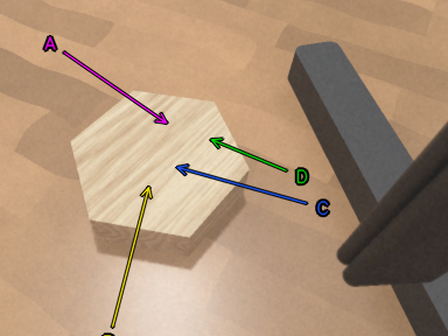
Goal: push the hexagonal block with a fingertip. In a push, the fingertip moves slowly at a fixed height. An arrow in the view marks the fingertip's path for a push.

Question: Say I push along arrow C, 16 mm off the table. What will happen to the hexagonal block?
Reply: It slides along with almost no turn.
